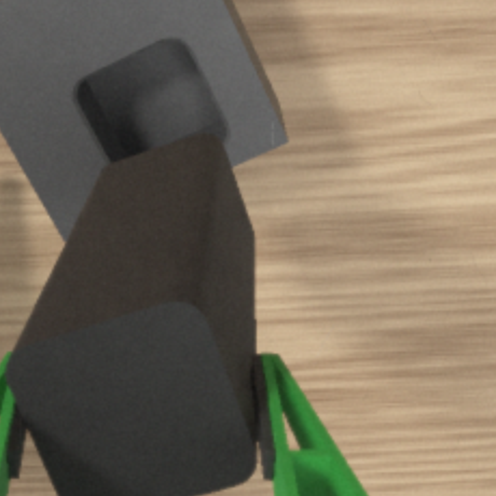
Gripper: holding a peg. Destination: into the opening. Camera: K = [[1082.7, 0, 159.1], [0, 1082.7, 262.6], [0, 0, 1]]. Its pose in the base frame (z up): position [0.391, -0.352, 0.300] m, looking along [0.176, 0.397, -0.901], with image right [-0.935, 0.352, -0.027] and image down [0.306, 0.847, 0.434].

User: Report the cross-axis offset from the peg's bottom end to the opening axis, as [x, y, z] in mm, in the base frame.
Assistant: [1.9, -14.2, 0.0]
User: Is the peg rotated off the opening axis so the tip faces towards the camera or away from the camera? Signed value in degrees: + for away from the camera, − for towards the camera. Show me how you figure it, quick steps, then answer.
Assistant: If it were straight, the peg would be seen about 23° from end-on
It's seen about 18° from end-on
Its rear end leans 23 - 18 = 5° towards the camera, so its tip points away from the camera
Answer: 5
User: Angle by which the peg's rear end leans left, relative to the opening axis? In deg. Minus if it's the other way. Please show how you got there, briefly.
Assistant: Tip at [176, 209]
50 mm back along its center line: [159, 287]
If it were straight, that would be at [173, 310]
The difference has a component of 15.0 px left
At about 5.22 px/mm, that's 15.0 / 5.22 = 2.9 mm
Its rear end leans asin(2.9 / 50) = 3° that way, so its tip points right
Answer: 3
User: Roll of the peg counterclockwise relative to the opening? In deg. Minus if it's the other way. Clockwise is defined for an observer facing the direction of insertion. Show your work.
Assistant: Across its tip, its midline runs from [115, 229] to [239, 189]
Matched to the opening, that would run from [118, 235] to [236, 183]
So it's rolled about 6° clockwise
Answer: -6
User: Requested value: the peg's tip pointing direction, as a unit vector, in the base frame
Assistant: [-0.01, 0.11, -0.99]
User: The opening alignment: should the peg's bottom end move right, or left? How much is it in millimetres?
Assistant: Left, 7.6 mm
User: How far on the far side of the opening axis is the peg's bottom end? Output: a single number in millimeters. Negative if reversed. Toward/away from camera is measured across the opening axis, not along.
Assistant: 12.2
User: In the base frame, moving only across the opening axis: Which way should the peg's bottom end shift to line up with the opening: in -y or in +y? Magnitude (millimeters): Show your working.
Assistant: Move right ≈ -7.6 mm, along [-0.91, 0.41, 0.00]
Move away from the camera ≈ -12.2 mm, along [0.41, 0.91, 0.00]
y: -7.6 × 0.41 + -12.2 × 0.91 = -14.2 mm
Answer: -y, 14.2 mm
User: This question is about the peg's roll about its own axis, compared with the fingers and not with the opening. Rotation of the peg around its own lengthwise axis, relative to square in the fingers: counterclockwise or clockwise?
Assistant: Counterclockwise
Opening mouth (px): [151, 115]
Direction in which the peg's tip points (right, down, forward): [0.08, -0.34, 0.94]
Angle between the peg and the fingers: 10°
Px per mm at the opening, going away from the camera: 3.8
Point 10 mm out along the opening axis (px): [150, 128]
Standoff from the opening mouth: 31.5 mm
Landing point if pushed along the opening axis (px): [178, 162]
